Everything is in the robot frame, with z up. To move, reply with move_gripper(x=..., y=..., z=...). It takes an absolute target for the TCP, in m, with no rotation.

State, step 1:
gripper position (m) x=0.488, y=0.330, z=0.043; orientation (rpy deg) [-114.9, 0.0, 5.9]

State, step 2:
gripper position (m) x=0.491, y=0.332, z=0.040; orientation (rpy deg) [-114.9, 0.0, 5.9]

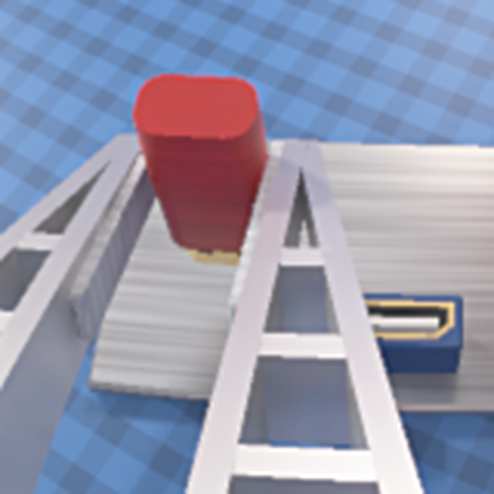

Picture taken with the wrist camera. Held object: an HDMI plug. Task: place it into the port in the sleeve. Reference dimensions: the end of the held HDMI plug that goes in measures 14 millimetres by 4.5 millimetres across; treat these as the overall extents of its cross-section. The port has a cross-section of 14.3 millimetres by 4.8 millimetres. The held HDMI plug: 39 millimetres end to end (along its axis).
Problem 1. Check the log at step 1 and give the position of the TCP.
x=0.488, y=0.330, z=0.043
